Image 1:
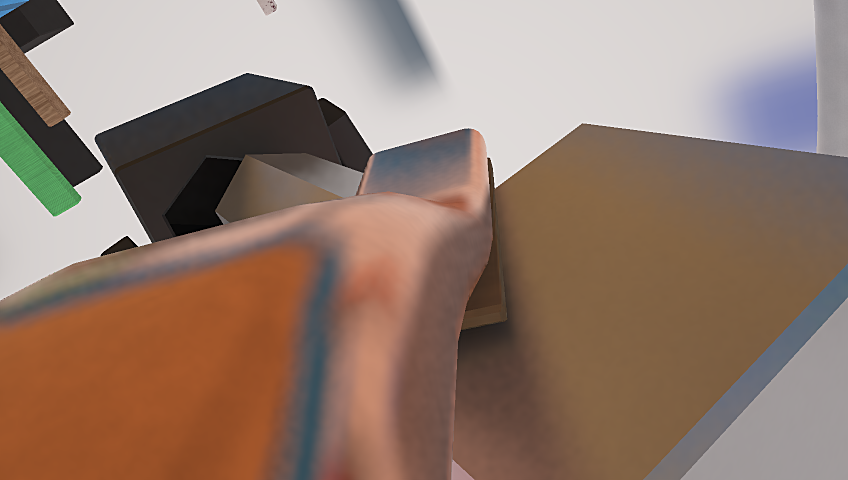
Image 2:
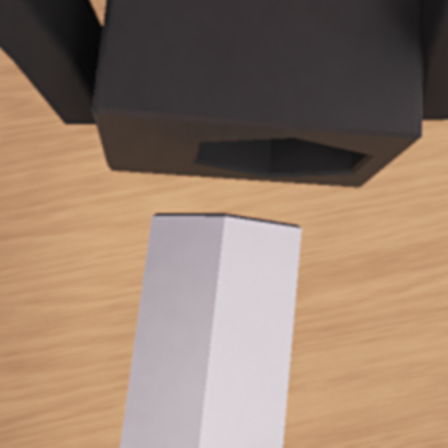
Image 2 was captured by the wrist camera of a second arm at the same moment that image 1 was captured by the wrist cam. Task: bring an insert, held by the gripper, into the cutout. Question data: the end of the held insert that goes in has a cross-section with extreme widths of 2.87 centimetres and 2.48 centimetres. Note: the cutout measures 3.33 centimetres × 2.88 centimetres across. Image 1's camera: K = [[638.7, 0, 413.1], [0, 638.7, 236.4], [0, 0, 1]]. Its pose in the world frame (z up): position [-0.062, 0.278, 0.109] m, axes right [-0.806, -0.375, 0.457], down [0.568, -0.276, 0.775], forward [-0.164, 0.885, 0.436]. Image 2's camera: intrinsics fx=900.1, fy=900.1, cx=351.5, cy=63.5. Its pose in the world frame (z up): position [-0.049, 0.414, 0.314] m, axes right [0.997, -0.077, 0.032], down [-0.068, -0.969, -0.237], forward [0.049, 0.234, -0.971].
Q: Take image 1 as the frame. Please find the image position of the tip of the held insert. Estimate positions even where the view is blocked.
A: [275, 206]

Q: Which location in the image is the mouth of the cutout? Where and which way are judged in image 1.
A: [236, 218]

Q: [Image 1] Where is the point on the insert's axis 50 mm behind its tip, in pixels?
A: [376, 265]

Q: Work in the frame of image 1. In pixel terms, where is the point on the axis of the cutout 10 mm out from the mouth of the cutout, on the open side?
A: [247, 228]

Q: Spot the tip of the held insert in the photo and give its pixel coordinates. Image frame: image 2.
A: [229, 224]

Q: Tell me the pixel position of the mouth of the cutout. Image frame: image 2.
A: [280, 159]

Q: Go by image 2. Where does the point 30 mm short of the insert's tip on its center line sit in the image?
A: [208, 407]

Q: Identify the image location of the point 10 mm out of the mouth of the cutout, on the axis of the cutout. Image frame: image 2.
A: [277, 216]

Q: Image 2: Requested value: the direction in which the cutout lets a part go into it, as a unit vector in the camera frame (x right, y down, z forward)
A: [0.03, -0.95, 0.31]

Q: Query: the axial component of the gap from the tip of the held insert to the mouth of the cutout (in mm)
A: 11.5 mm

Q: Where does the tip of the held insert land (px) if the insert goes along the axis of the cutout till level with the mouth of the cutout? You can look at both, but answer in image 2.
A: [234, 159]

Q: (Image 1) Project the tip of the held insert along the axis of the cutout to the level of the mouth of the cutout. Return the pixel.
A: [261, 195]

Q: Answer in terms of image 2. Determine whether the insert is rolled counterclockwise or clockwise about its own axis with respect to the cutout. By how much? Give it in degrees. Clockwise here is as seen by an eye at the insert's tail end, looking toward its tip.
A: counterclockwise, 6.5°

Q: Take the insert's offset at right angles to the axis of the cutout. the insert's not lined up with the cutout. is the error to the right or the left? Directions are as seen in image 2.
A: to the left

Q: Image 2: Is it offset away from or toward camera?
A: Away

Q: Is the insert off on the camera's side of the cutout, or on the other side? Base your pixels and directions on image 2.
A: the other side

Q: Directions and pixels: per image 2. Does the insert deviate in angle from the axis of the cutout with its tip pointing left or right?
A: right

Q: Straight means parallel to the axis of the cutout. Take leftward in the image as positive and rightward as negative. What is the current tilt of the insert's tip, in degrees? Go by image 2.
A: -2.2°
